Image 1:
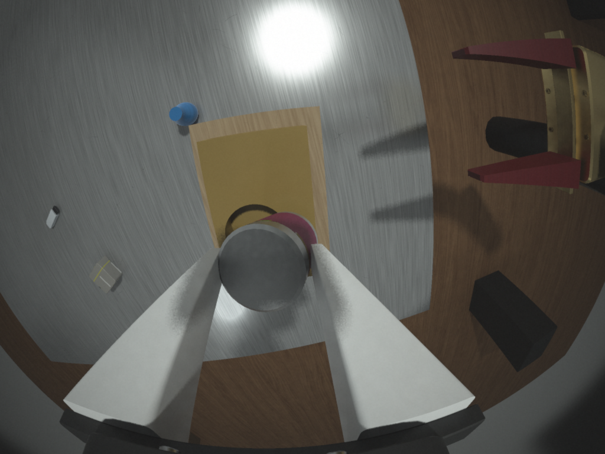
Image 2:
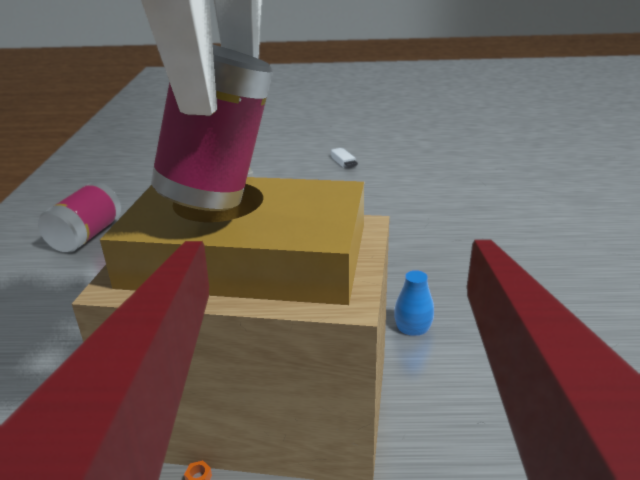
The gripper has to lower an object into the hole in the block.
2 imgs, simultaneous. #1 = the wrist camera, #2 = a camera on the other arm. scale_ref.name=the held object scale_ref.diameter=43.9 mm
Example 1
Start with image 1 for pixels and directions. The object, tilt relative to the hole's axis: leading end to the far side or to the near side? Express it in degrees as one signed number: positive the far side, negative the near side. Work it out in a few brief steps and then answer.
Leading end at (287, 241)
50 mm back along its center line: (269, 260)
If it were straight, that would be at (290, 282)
The difference has a component of 18.1 px to the near side
At about 1.55 px/mm, that's 18.1 / 1.55 = 11.7 mm
Its rear end leans asin(11.7 / 50) = 14° that way, so its leading end points to the far side
Final answer: +14

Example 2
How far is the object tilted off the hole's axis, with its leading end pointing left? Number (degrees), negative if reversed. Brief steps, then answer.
Leading end at (287, 241)
50 mm back along its center line: (269, 260)
If it were straight, that would be at (290, 282)
The difference has a component of 23.0 px left
At about 1.86 px/mm, that's 23.0 / 1.86 = 12.4 mm
Its rear end leans asin(12.4 / 50) = 14° that way, so its leading end points right
Final answer: -14

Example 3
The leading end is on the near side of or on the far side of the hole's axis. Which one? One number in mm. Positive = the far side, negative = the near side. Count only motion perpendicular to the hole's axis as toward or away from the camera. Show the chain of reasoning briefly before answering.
Image 1: leading end at (287, 241), hole at (255, 234)
Image 2: leading end at (196, 194), hole at (218, 200)
Let g be the gap along the axis, d the offset away from image 1's camera, and s the offset to the right in image 1
s ≈ 23.9 mm
In image 1 it looks 1.0 mm out along the axis: 0.43 g + 0.89 d - 0.13 s = 1.0
In image 2 it looks 4.4 mm out along the axis: 0.9 g + 0.23 d - 0.37 s = 4.4
Solving: g = 15.4 mm, d = -2.8 mm
Final answer: -2.8

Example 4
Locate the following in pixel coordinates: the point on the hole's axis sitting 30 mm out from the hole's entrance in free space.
(252, 253)

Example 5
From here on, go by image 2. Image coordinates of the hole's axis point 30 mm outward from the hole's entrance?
(211, 148)

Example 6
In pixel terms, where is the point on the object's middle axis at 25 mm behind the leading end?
(206, 145)

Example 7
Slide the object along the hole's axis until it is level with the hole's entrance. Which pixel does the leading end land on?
(200, 221)

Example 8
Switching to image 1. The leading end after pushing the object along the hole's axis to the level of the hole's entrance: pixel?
(286, 232)

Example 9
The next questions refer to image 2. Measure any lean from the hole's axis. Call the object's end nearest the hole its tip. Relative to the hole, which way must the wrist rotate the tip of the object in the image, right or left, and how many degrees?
Right, 19 degrees

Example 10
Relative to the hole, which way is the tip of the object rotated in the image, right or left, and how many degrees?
Left, 19 degrees

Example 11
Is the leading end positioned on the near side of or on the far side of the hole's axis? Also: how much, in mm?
Near side, 21.6 mm

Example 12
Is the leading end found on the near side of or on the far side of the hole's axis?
Near side
